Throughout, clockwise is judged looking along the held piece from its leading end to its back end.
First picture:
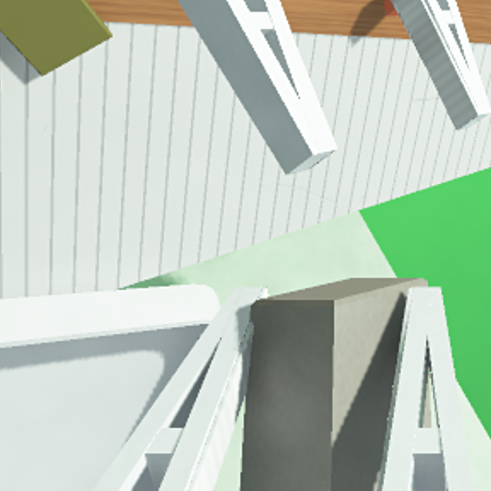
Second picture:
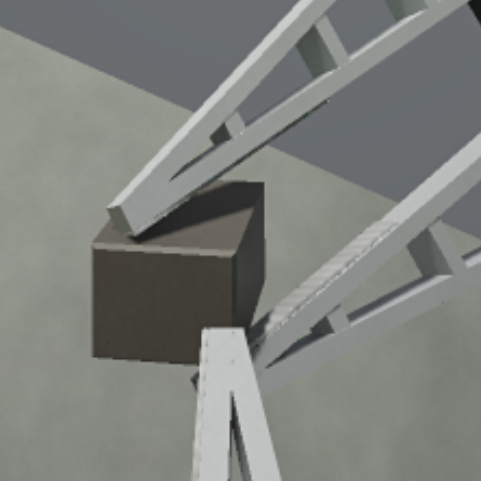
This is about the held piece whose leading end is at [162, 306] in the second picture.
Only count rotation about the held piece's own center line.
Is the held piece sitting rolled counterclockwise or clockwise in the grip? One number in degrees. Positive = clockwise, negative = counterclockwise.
30
